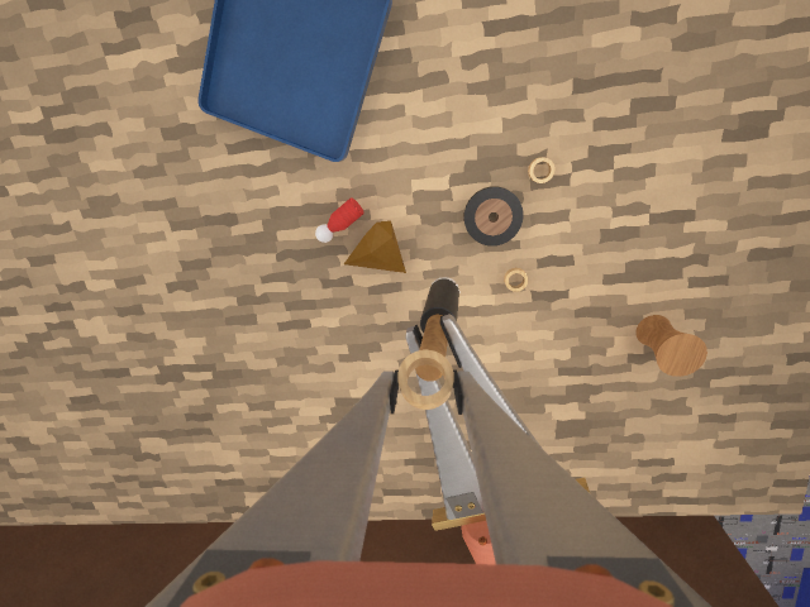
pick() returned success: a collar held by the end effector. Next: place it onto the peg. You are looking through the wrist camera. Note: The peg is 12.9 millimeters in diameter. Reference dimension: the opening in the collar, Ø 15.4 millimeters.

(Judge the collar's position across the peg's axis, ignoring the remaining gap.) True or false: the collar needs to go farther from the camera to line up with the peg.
True
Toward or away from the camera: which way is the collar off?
Toward the camera
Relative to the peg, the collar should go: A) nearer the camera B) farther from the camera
B
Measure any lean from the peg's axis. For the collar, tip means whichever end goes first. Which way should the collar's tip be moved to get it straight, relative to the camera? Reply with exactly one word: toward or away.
toward
